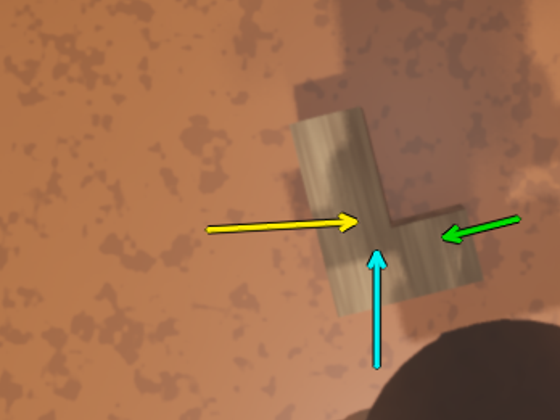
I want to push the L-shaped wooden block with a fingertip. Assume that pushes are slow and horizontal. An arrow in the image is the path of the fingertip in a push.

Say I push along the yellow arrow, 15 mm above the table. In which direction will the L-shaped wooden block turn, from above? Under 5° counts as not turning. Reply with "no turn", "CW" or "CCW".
no turn
